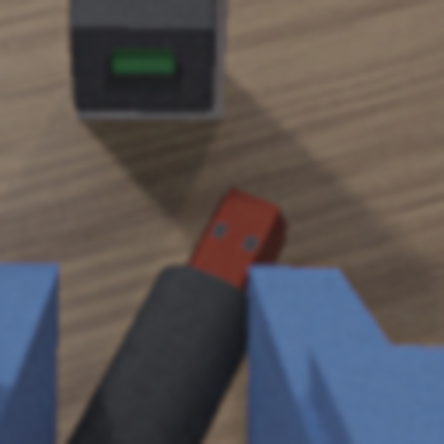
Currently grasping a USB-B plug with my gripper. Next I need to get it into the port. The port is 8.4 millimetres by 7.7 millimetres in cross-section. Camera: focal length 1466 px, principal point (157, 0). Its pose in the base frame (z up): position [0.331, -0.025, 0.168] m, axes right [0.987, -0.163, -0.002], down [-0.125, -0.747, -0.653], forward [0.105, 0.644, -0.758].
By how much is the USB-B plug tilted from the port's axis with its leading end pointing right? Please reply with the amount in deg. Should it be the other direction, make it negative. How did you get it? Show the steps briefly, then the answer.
Leading end at (254, 213)
20 mm back along its center line: (176, 365)
If it were straight, that would be at (260, 383)
The difference has a component of 84.1 px left
At about 9.92 px/mm, that's 84.1 / 9.92 = 8.5 mm
Its back end leans asin(8.5 / 20) = 25° that way, so its leading end points right
Answer: 25
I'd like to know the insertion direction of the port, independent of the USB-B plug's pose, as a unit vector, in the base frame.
[0.18, 0.98, 0.00]
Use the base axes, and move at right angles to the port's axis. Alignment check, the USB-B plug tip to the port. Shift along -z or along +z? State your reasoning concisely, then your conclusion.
Move right ≈ -12.0 mm, along [0.98, -0.18, 0.02]
Move to the far side ≈ -12.1 mm, along [0.02, 0.00, -1.00]
z: -12.0 × 0.02 + -12.1 × -1.0 = 11.9 mm
Answer: +z
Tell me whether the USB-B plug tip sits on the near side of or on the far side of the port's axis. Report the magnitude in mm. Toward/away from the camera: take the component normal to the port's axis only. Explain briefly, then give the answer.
Leading end at (254, 213), port at (142, 71)
Gap along the axis ≈ 10.3 mm
Pushed straight in, it lands at (252, 136)
Its miss has a component of 65.2 px to the far side
Scale that way ≈ 5.4 px/mm
Offset = 65.2 / 5.4 = 12.1 mm
Answer: far side, 12.1 mm
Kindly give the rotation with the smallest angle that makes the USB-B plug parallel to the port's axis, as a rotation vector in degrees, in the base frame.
[-1, 0, 25]
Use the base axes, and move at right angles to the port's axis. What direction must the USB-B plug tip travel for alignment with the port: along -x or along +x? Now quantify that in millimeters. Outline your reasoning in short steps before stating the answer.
Move right ≈ -12.0 mm, along [0.98, -0.18, 0.02]
Move to the far side ≈ -12.1 mm, along [0.02, 0.00, -1.00]
x: -12.0 × 0.98 + -12.1 × 0.02 = -12.0 mm
Answer: -x, 12.0 mm
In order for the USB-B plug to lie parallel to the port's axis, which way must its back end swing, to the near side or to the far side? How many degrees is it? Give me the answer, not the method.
0 deg
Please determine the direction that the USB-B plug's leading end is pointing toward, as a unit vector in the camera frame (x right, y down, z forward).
[0.44, -0.69, 0.58]
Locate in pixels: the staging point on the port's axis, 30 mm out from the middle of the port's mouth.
(136, 322)
